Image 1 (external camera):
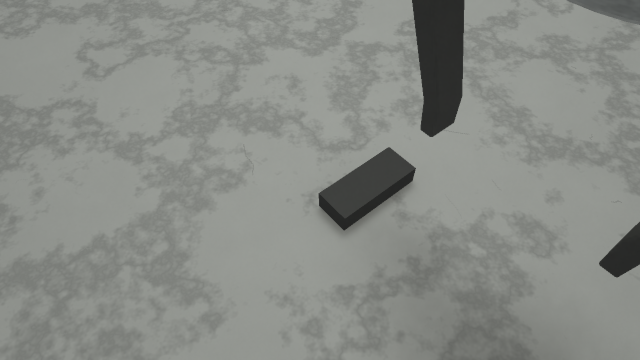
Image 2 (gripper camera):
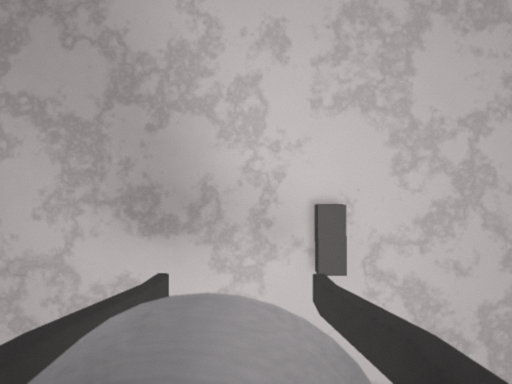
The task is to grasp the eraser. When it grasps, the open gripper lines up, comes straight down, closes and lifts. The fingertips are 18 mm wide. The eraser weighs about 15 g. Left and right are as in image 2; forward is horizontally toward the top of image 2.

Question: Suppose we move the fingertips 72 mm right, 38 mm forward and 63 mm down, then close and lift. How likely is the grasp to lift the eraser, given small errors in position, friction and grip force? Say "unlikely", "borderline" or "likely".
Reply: likely

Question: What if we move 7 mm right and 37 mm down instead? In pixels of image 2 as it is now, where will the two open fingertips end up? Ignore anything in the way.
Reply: (195, 268) and (310, 268)

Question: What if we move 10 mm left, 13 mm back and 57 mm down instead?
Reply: (180, 276) and (284, 277)

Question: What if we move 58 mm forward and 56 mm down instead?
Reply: (192, 192) and (297, 192)
